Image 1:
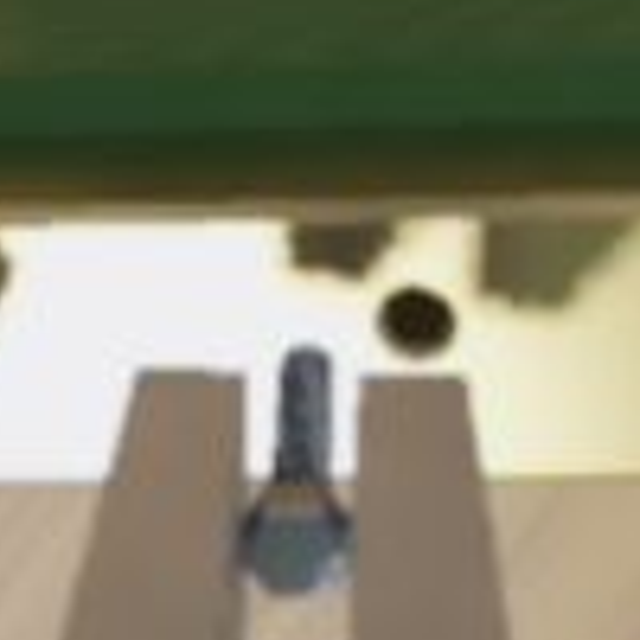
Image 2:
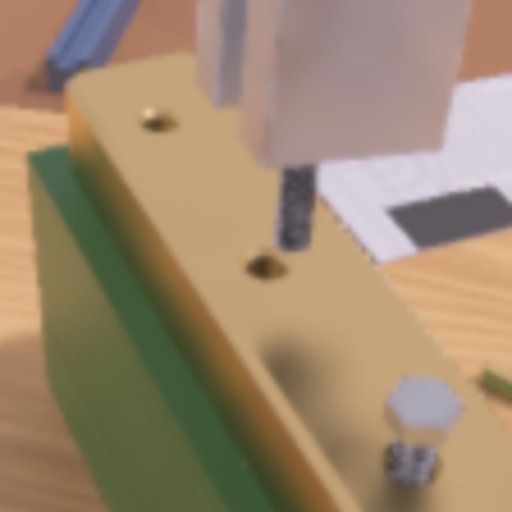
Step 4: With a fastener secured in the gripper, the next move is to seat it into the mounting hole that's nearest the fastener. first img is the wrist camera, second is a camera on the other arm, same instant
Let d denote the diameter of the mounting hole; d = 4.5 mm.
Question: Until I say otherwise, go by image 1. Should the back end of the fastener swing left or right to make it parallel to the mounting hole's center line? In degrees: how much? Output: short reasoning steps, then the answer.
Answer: Tip at (307, 365)
20 mm back along its center line: (298, 533)
If it were straight, that would be at (260, 511)
The difference has a component of 42.3 px right
At about 17.15 px/mm, that's 42.3 / 17.15 = 2.5 mm
Its back end leans asin(2.5 / 20) = 7° that way, so its tip points left
Answer: left, 7 degrees
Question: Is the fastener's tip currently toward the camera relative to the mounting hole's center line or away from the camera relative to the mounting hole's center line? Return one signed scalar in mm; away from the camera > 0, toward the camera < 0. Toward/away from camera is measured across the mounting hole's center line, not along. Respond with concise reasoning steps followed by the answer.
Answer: Image 1: tip at (307, 365), mounting hole at (415, 323)
Image 2: tip at (291, 244), mounting hole at (266, 263)
Let g be the gap along the axis, d the offset away from image 1's camera, and s the offset to the right in image 1
s ≈ -6.0 mm
In image 1 it looks 4.3 mm out along the axis: 0.43 g + 0.9 d + 0.03 s = 4.3
In image 2 it looks 2.1 mm out along the axis: 0.77 g + 0.11 d + 0.63 s = 2.1
Solving: g = 7.4 mm, d = 1.4 mm
Answer: 1.4
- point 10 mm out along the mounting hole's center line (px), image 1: (399, 389)
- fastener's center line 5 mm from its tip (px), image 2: (296, 203)
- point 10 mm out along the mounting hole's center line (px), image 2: (271, 191)
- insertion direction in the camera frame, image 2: [-0.04, 0.71, 0.70]
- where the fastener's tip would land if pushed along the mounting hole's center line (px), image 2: (287, 298)
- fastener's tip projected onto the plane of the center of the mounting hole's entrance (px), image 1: (322, 318)
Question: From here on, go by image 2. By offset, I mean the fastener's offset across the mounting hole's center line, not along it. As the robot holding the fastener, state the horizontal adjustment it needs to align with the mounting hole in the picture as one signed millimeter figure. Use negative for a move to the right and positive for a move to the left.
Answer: +2.6 mm
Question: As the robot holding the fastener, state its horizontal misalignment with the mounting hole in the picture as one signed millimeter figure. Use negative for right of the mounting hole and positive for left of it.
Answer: -2.6 mm
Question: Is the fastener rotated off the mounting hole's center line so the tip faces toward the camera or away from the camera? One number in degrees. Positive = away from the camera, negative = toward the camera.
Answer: -7
